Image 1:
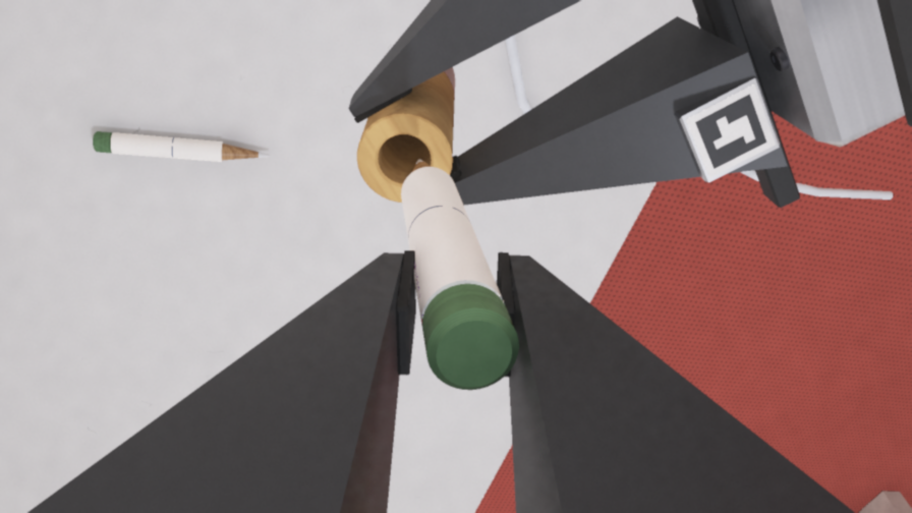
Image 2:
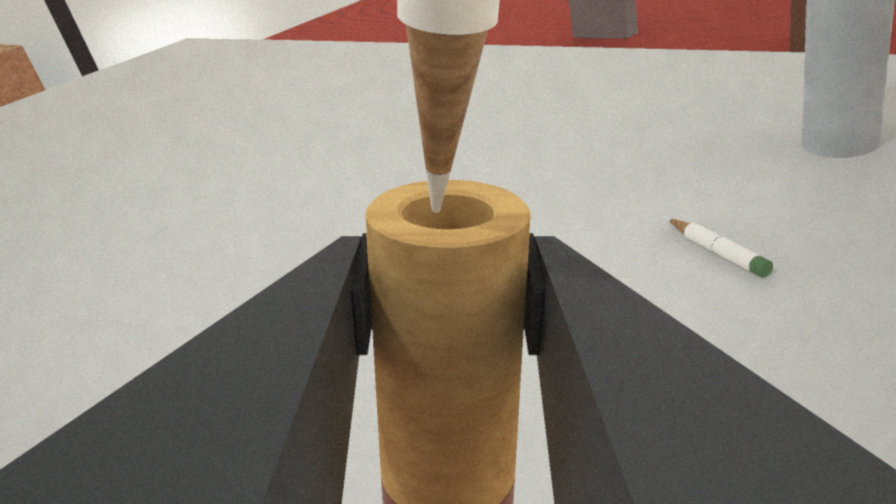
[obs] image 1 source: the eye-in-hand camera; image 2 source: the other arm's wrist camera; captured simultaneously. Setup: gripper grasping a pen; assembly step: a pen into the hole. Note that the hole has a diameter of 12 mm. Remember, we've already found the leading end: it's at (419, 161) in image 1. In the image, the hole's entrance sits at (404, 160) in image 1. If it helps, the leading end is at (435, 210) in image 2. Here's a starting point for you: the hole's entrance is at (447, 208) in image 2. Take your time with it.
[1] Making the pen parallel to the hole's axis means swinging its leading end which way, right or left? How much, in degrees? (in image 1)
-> Right, 6°

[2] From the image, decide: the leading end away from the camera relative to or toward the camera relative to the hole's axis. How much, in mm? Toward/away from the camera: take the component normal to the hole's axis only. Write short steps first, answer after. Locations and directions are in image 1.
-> Image 1: leading end at (419, 161), hole at (404, 160)
Image 2: leading end at (435, 210), hole at (447, 208)
Let g be the gap along the axis, d the offset away from image 1's camera, and s the offset to the right in image 1
s ≈ 3.4 mm
In image 1 it looks -0.4 mm out along the axis: 0.39 g + 0.92 d - 0.03 s = -0.4
In image 2 it looks -0.3 mm out along the axis: 0.92 g + 0.25 d - 0.3 s = -0.3
Solving: g = 1.0 mm, d = -0.7 mm
Answer: Toward, 0.7 mm

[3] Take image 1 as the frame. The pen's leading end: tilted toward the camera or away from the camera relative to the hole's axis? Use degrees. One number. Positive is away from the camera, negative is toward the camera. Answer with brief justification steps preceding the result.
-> Leading end at (419, 161)
50 mm back along its center line: (442, 241)
If it were straight, that would be at (402, 282)
The difference has a component of 43.9 px toward the camera
At about 5.44 px/mm, that's 43.9 / 5.44 = 8.1 mm
Its tail end leans asin(8.1 / 50) = 9° that way, so its leading end points away from the camera
Answer: 9
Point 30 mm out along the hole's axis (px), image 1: (392, 222)
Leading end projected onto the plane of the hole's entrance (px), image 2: (435, 217)
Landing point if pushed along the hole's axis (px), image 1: (420, 159)

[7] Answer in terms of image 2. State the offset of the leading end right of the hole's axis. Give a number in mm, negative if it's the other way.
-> -1.5

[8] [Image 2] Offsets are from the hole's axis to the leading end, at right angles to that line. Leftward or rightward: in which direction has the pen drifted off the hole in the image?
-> Leftward
